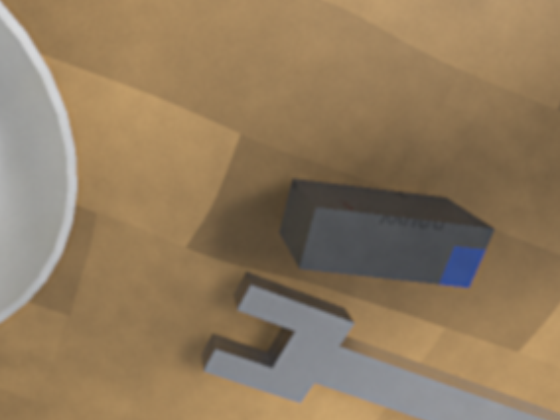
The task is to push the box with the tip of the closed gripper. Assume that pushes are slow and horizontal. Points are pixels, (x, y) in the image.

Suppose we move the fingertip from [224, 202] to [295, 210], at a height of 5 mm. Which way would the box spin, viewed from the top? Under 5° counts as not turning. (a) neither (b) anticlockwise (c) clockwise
a
